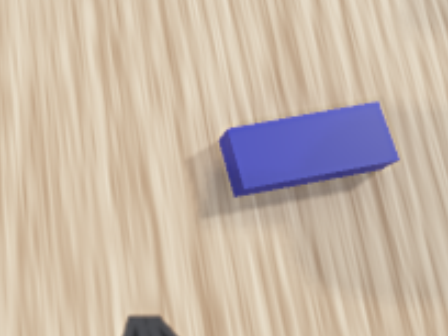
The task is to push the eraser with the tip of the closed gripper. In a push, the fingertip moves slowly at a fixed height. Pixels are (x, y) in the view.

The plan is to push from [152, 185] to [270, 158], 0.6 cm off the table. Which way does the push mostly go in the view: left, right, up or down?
right

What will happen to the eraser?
It slides along with almost no turn.
